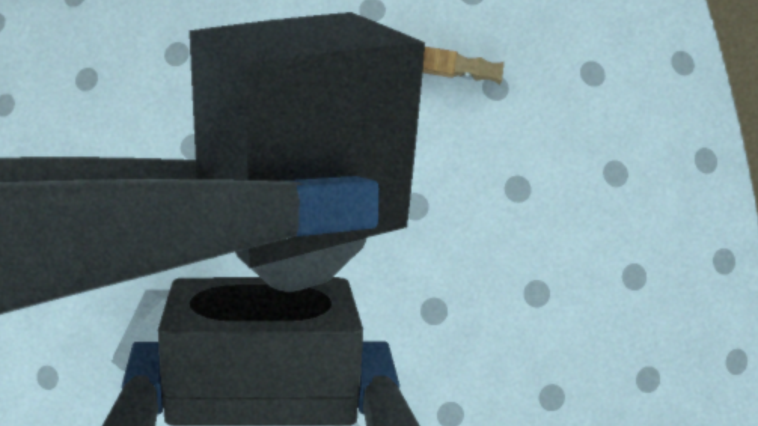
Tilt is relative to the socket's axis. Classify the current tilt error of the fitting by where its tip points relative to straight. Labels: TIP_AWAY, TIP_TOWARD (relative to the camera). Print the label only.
TIP_AWAY
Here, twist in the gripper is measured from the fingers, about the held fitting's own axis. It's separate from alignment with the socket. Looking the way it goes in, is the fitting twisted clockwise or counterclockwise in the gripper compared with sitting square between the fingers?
It's twisted clockwise in the gripper.
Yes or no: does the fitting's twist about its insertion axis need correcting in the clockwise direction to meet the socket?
Yes
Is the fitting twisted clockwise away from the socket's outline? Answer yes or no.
No
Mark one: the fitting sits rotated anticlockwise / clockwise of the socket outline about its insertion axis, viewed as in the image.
anticlockwise
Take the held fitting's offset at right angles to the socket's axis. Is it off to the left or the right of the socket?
right
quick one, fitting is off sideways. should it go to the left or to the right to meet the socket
to the left
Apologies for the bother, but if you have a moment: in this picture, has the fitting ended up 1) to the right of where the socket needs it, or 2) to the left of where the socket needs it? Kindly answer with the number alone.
1
